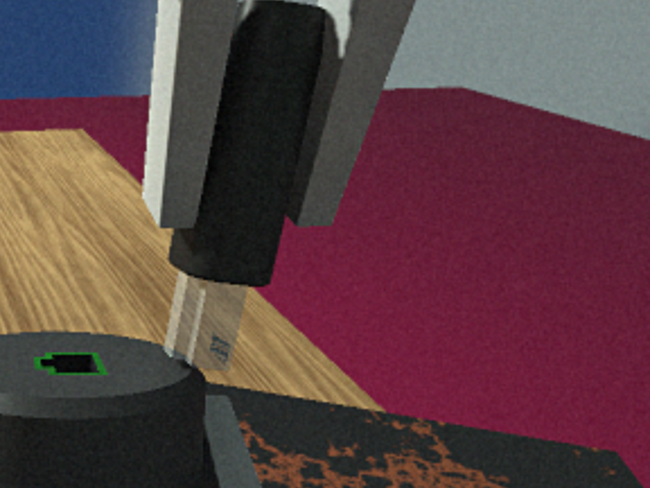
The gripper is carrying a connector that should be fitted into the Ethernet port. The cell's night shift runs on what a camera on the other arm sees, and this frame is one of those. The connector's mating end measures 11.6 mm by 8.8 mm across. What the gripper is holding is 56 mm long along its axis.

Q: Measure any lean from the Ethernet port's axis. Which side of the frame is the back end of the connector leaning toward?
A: Right
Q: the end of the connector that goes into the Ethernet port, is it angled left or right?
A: left
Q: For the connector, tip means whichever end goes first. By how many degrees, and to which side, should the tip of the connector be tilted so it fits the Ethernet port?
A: 8° to the right
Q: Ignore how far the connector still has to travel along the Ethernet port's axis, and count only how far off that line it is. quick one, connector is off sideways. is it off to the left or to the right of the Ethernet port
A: to the right
